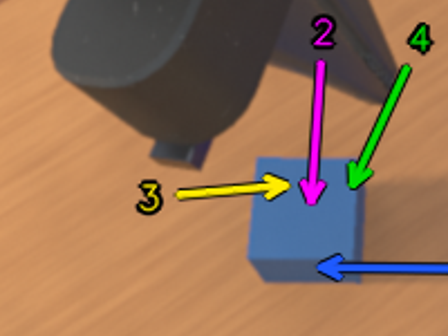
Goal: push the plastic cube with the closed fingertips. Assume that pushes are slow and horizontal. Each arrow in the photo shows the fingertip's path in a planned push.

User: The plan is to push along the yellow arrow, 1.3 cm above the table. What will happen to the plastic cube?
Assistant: It slides, and turns clockwise by about 20° (seen from above).
